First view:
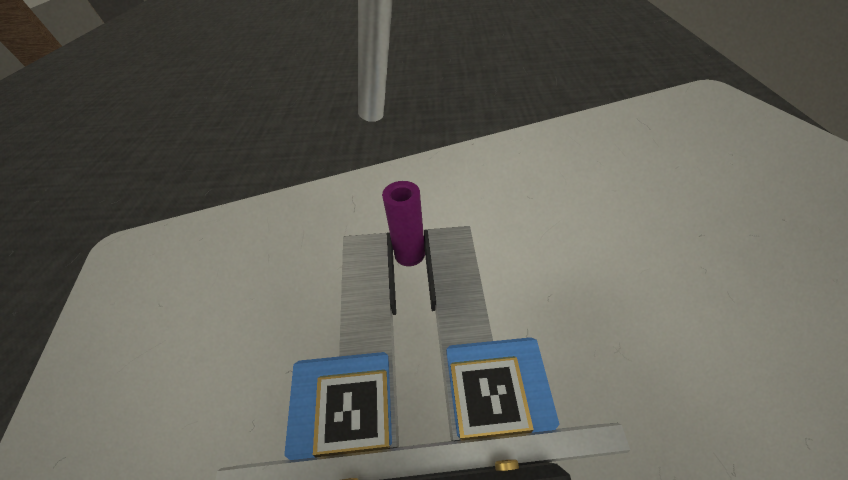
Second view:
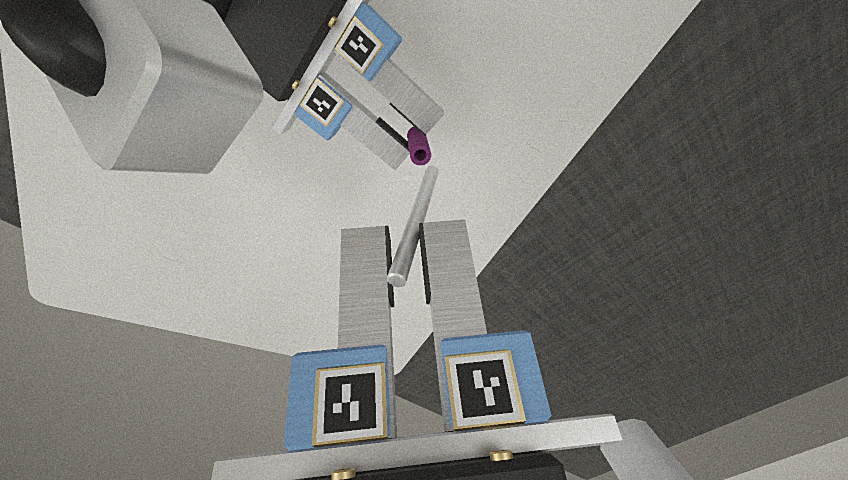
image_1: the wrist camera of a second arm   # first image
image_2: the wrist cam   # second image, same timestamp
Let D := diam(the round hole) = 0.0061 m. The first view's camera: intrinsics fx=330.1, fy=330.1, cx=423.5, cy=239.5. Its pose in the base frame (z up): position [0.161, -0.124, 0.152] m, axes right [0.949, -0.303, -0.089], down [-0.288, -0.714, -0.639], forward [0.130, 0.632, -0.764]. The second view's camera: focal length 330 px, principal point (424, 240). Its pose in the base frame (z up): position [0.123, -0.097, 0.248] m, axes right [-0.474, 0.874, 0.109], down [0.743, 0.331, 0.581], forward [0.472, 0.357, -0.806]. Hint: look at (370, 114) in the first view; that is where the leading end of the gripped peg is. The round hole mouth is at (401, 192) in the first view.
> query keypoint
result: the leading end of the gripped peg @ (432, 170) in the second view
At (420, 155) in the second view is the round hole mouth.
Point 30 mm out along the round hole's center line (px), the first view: (385, 87)
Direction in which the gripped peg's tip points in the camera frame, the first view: [-0.17, 0.52, 0.84]
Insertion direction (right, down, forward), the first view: [0.06, 0.65, 0.76]
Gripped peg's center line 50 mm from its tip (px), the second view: (408, 244)
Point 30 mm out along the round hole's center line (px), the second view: (426, 183)
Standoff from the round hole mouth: 24 mm
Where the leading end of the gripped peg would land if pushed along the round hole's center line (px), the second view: (426, 149)
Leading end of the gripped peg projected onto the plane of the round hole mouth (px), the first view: (385, 193)
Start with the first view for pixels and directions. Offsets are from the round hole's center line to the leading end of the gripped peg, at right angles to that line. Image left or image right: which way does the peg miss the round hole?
Image left
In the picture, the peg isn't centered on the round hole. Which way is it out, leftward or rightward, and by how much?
Leftward, 4 mm
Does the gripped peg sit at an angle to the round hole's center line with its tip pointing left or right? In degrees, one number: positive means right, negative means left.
-11
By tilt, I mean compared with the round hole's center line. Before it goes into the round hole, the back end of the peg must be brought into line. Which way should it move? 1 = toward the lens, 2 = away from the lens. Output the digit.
2
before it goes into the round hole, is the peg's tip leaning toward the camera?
no
